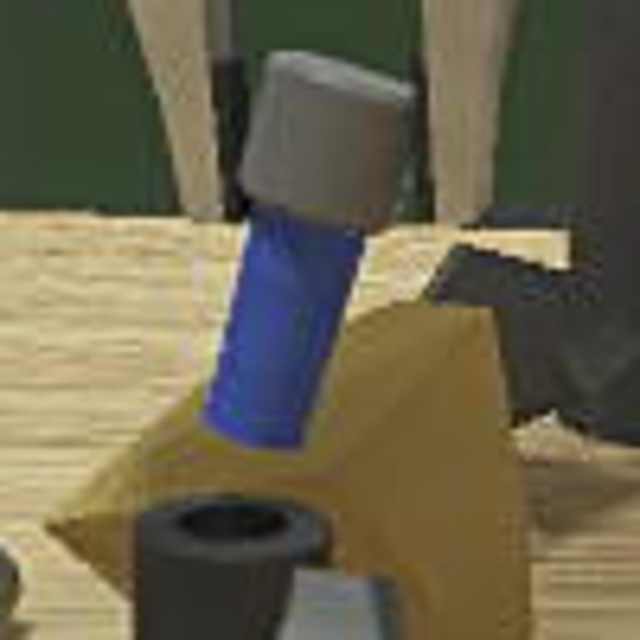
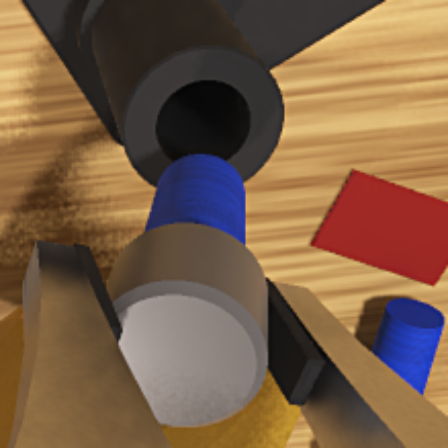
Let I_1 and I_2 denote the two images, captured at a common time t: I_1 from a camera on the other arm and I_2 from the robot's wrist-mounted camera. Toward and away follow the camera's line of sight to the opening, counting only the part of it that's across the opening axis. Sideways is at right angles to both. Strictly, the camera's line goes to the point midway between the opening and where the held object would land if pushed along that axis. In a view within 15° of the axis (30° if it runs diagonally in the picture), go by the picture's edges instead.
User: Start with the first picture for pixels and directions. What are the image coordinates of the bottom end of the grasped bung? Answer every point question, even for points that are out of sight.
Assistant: (253, 430)
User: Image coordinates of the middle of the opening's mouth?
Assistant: (233, 522)
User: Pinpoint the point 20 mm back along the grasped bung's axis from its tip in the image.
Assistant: (303, 252)
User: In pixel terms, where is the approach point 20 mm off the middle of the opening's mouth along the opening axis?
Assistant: (235, 336)
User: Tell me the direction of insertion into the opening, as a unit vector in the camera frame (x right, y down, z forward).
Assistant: [-0.05, 0.93, 0.37]
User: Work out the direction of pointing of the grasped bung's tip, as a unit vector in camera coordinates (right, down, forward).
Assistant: [-0.30, 0.88, 0.37]
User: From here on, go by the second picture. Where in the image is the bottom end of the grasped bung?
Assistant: (200, 195)
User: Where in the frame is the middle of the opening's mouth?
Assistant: (203, 125)
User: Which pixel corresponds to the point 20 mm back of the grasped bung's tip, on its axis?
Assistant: (189, 269)
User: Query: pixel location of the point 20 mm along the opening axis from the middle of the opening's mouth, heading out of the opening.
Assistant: (237, 192)
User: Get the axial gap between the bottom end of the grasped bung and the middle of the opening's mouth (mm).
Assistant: 8.5
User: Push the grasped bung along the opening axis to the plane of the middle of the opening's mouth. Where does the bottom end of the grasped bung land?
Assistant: (188, 167)
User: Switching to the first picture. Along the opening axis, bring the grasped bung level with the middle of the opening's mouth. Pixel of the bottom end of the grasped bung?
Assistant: (252, 506)
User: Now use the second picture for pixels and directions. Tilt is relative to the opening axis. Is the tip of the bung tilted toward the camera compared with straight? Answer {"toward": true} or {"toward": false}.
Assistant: {"toward": false}
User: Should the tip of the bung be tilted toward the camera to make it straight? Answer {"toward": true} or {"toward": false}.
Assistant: {"toward": true}
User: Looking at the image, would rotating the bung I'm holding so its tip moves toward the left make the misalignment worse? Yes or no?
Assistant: No
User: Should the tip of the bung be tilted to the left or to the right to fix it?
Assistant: The tip should be tilted to the left.
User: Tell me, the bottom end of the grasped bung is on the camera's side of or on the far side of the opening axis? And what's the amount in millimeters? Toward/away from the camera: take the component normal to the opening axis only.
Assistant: 4.6 mm to the far side
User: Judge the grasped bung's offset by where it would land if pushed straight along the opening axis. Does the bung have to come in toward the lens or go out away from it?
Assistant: in
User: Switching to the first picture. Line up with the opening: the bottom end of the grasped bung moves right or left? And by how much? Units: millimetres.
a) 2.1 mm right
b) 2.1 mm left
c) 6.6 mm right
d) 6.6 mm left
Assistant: b
